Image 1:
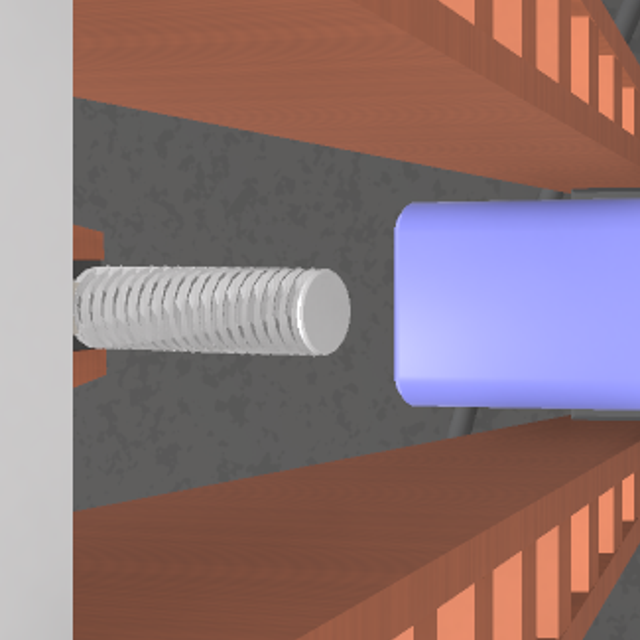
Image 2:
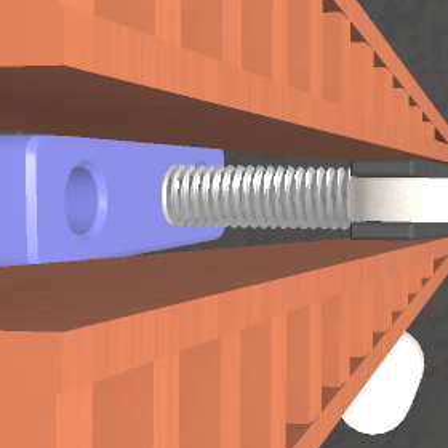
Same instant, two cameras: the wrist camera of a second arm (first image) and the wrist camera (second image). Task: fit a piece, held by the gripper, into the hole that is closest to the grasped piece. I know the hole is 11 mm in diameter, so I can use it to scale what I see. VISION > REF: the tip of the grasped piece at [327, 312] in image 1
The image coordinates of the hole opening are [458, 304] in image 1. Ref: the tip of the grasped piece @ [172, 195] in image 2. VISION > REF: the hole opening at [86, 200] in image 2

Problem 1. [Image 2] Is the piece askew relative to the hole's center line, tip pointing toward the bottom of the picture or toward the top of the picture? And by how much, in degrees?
Up, 1.0°
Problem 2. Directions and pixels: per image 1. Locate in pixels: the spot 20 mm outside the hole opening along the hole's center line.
[296, 304]
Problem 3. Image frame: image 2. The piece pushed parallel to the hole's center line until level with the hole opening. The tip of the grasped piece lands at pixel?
[81, 195]
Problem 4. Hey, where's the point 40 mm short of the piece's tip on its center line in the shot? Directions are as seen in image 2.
[424, 199]
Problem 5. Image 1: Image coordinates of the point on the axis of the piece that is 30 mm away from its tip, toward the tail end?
[102, 307]
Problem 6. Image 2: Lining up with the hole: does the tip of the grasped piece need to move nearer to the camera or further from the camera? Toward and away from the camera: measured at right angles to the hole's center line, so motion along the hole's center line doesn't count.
Further
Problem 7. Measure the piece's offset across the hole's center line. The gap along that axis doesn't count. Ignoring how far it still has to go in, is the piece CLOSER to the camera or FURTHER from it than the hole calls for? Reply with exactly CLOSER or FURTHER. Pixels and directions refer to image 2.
CLOSER
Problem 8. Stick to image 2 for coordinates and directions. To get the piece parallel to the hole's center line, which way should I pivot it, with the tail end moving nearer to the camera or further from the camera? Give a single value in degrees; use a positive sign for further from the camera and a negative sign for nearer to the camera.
-1.7
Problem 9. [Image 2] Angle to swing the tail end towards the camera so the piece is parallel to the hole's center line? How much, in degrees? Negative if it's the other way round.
1.7
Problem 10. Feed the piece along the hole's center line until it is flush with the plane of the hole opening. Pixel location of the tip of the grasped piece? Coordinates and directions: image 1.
[452, 312]
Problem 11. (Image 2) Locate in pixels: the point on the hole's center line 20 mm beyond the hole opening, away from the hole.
[206, 200]
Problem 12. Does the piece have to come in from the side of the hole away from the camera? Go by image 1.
No
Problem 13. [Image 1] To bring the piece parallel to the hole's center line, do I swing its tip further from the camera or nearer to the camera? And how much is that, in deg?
Further, 1.6°
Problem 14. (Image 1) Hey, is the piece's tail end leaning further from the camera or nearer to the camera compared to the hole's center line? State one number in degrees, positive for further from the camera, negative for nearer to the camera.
1.6
